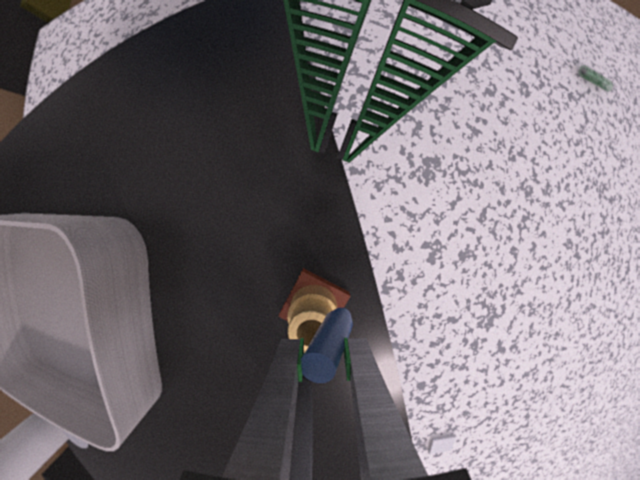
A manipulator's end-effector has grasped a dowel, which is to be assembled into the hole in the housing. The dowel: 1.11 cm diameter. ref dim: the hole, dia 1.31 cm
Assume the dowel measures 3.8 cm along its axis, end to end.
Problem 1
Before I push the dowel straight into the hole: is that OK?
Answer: Not yet. Tilt the dowel's back end 14° right and 4° to the near side, pivoting on its leading end. Move the dowel 12.6 mm left and 8.7 mm to the far side. Then guide it straight in.
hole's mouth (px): [311, 333]
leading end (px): [341, 315]
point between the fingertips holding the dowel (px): [323, 345]
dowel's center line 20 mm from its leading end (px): [330, 339]
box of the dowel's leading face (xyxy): [332, 307, 350, 324]
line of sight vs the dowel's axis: 27°
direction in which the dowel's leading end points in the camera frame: [0.25, -0.18, 0.95]
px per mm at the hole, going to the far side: 2.1
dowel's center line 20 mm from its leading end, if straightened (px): [345, 336]
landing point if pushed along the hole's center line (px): [341, 313]
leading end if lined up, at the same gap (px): [311, 335]
